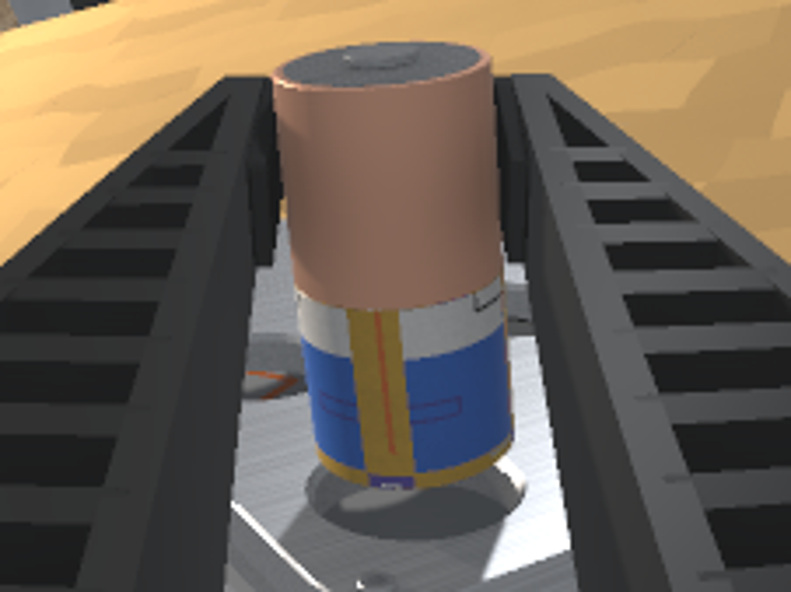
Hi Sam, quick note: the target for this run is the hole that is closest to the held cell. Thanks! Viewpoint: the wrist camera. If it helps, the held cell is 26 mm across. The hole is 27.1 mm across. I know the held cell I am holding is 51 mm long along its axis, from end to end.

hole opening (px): (415, 485)
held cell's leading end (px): (415, 440)
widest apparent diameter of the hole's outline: 203 px
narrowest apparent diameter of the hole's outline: 94 px
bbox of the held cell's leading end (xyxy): [317, 395, 515, 492]
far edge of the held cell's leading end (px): (414, 395)
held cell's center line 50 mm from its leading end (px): (381, 61)
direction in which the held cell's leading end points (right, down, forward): [0.03, 0.96, 0.27]
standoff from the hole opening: 6.9 mm
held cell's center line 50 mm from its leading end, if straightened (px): (410, 56)
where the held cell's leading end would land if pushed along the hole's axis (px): (417, 487)

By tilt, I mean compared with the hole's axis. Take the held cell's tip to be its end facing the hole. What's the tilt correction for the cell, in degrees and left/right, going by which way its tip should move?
4° left

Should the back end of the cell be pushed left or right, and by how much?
Right, 4°

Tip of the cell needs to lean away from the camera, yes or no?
No

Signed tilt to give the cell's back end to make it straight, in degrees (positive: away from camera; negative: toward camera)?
+3°
